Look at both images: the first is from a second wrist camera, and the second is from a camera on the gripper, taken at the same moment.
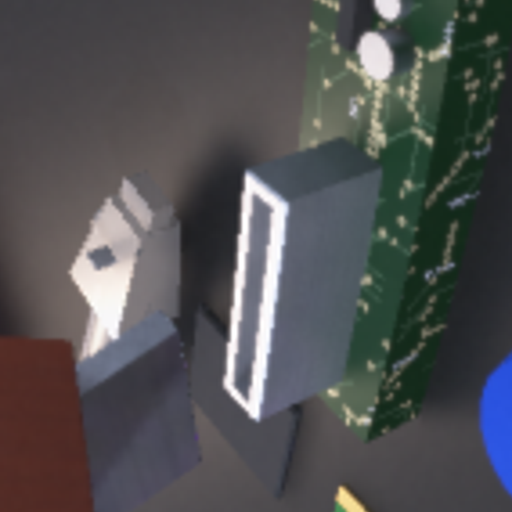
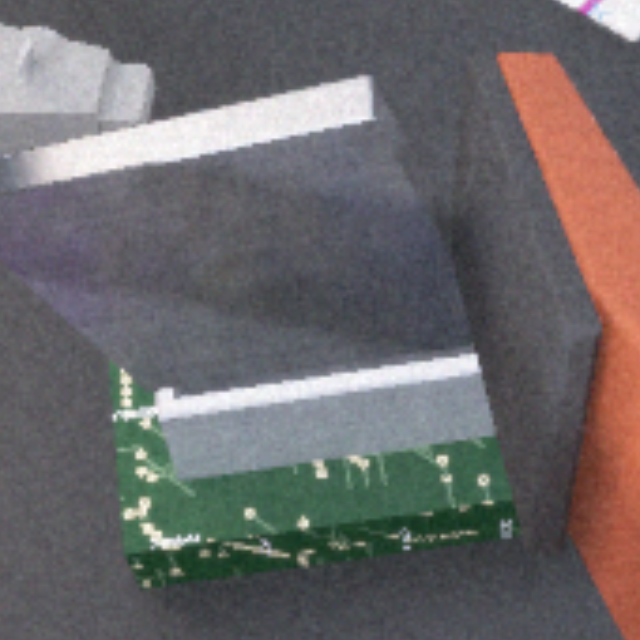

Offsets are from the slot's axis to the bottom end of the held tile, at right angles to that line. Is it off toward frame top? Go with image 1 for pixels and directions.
No
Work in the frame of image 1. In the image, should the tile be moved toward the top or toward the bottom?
Top
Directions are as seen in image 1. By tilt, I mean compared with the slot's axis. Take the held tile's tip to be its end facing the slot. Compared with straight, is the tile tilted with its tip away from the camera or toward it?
It's tilted with its tip toward the camera.
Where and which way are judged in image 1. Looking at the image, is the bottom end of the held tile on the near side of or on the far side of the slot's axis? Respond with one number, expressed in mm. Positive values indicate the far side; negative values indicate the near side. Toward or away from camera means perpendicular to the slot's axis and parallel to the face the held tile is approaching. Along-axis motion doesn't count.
-2.6
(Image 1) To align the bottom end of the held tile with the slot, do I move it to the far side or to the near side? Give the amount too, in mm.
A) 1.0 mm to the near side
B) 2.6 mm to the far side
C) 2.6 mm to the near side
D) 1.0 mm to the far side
B
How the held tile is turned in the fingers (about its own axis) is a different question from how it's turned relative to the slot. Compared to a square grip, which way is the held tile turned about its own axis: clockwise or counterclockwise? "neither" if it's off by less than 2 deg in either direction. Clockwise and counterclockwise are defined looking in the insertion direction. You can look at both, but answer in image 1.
neither
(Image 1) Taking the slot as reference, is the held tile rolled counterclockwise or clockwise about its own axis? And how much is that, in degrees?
8 deg clockwise
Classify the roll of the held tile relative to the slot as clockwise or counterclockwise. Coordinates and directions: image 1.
clockwise
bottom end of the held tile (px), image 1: (184, 392)
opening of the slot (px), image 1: (251, 304)
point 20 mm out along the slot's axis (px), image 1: (117, 359)
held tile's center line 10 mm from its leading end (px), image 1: (115, 439)
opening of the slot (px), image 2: (335, 355)
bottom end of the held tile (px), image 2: (314, 350)
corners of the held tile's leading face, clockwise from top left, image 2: (148, 358), (495, 304), (500, 342), (147, 393)
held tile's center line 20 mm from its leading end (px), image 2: (231, 249)
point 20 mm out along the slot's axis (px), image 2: (324, 249)
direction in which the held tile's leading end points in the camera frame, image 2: [0.42, 0.54, 0.73]
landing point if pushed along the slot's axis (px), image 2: (324, 422)
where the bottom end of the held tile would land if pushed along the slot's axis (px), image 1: (281, 349)
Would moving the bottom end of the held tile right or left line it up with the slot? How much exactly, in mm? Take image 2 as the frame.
1.9 mm right
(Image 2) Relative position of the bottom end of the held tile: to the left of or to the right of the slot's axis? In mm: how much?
1.9 mm left
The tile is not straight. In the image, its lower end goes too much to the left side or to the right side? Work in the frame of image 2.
right
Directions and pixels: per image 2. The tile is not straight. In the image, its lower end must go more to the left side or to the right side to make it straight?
left
